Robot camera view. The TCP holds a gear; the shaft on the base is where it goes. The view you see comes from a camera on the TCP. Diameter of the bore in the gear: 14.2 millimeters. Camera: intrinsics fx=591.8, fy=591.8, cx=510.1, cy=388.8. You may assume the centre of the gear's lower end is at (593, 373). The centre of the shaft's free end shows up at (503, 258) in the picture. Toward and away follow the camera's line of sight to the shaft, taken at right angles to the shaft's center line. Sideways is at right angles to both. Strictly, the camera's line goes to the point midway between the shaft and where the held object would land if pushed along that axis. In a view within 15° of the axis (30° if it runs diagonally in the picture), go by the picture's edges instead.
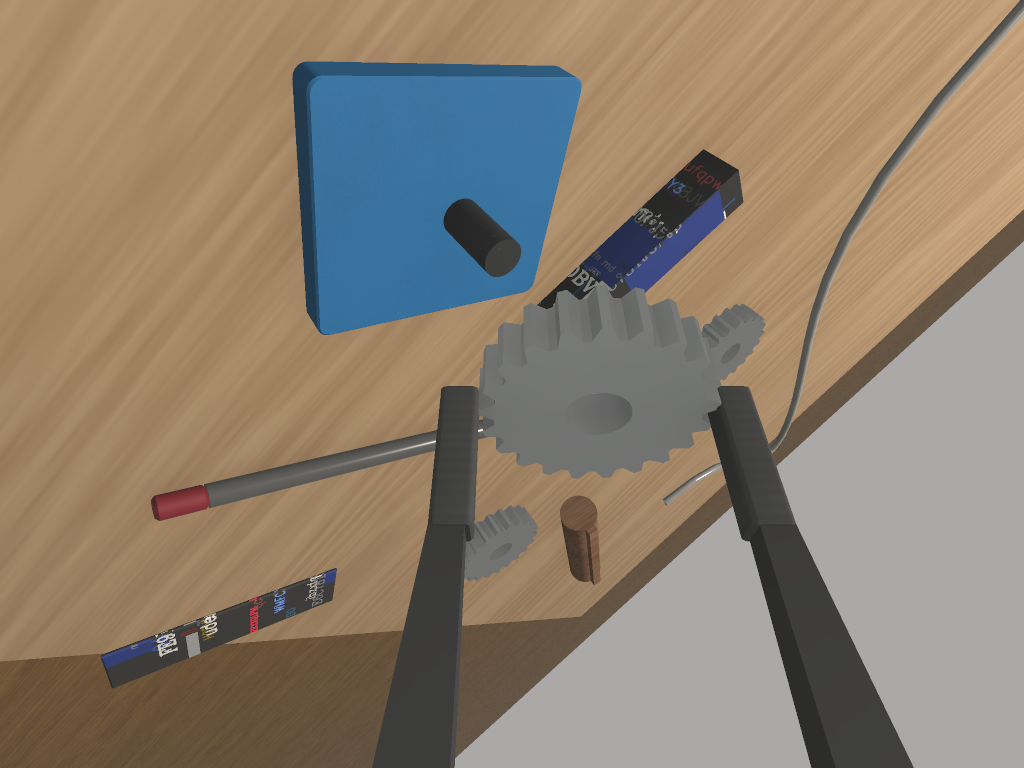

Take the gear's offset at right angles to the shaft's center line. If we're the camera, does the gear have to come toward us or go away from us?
toward us
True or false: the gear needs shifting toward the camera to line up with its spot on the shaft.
True
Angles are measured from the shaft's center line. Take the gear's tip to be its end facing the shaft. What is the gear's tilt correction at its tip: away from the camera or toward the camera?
The tip needs 19° toward the camera.
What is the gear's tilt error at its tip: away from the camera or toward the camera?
The tip is off by 19° away from the camera.
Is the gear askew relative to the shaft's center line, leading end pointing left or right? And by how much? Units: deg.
Right, 27 degrees
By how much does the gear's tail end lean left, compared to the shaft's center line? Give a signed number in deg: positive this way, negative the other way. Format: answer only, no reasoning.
27
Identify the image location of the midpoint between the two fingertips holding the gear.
(593, 396)
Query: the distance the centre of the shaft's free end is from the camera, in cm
15.3 cm
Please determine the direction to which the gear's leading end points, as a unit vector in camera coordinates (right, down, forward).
[0.00, -0.76, 0.65]
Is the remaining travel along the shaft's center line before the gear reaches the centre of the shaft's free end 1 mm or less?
No
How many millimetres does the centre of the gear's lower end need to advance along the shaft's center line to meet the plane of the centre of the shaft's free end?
40.3 mm
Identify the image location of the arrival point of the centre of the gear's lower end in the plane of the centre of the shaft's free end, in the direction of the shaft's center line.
(497, 275)
